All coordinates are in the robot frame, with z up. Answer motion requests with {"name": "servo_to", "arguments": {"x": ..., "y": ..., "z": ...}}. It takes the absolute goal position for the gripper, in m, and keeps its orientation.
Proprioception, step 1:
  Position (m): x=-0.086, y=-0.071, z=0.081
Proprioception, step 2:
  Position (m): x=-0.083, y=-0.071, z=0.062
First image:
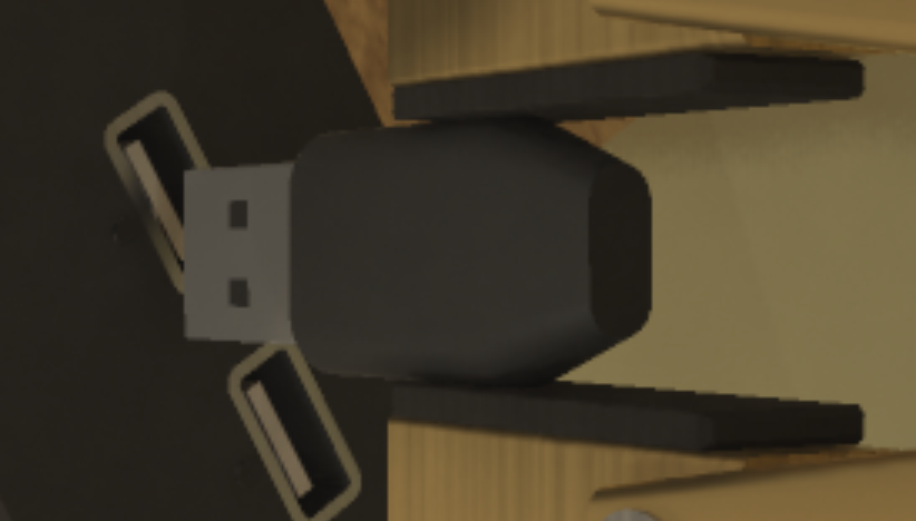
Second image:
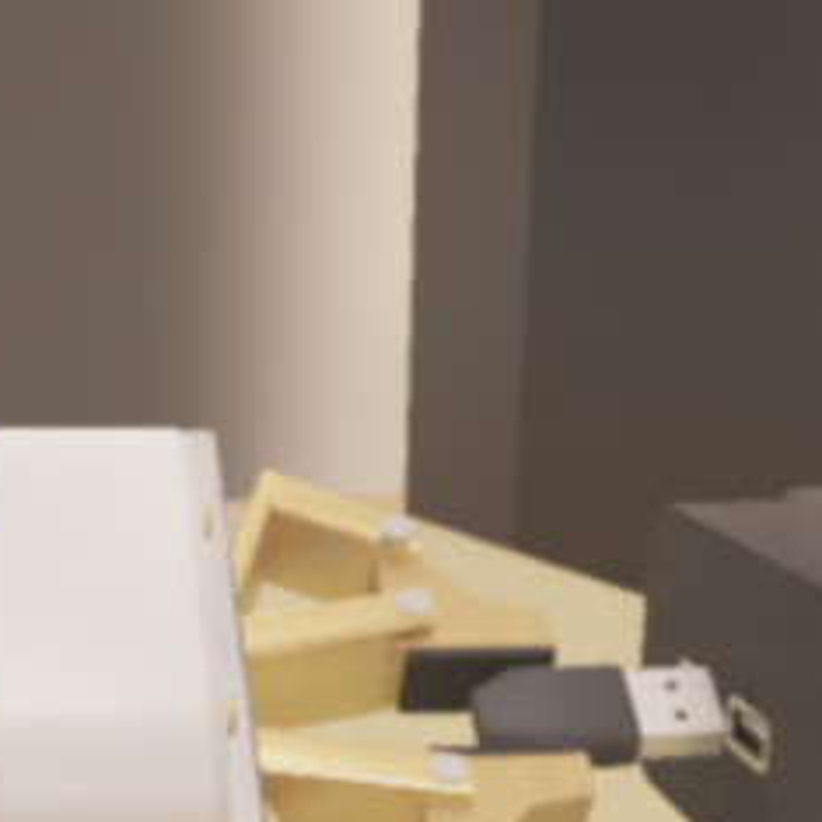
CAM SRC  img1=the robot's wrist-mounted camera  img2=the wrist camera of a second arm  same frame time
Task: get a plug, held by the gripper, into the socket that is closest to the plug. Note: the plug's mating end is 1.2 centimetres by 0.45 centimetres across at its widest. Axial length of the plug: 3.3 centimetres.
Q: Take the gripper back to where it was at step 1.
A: {"name": "servo_to", "arguments": {"x": -0.086, "y": -0.071, "z": 0.081}}
